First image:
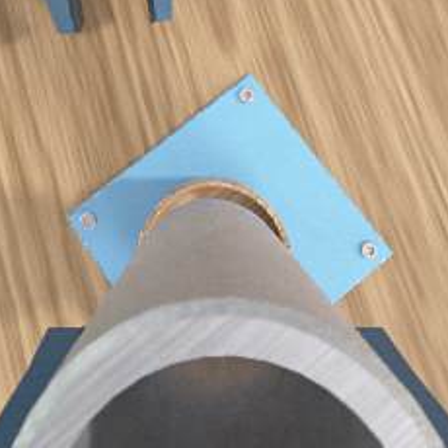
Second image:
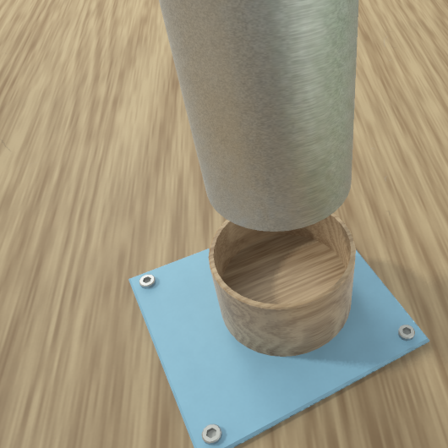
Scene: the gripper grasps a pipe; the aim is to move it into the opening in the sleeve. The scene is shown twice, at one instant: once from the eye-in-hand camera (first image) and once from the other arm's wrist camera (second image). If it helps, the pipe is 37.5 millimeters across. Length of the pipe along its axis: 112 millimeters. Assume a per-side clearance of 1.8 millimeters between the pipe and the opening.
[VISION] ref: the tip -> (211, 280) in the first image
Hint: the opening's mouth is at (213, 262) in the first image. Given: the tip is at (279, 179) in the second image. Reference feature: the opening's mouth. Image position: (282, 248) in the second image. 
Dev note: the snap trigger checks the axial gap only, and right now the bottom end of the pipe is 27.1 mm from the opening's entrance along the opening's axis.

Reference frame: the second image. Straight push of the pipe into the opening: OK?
Yes. It's lined up and straight, so slide it straight in.
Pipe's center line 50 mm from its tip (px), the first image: (214, 339)
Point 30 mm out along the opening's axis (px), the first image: (212, 283)
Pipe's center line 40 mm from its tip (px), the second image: (263, 25)
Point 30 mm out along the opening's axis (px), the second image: (277, 170)
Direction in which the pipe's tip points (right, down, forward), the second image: [0.00, 0.67, 0.74]
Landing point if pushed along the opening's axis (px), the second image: (284, 248)
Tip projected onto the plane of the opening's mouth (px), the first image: (212, 261)
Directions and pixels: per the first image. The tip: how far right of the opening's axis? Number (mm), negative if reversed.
0
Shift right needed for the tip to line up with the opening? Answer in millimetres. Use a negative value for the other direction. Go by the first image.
0
